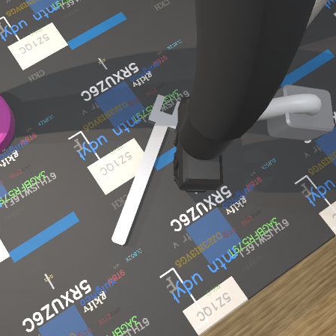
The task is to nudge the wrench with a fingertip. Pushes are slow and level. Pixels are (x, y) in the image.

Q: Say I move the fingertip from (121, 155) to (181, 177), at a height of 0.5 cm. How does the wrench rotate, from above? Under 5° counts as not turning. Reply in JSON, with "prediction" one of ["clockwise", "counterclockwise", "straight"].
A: {"prediction": "counterclockwise"}
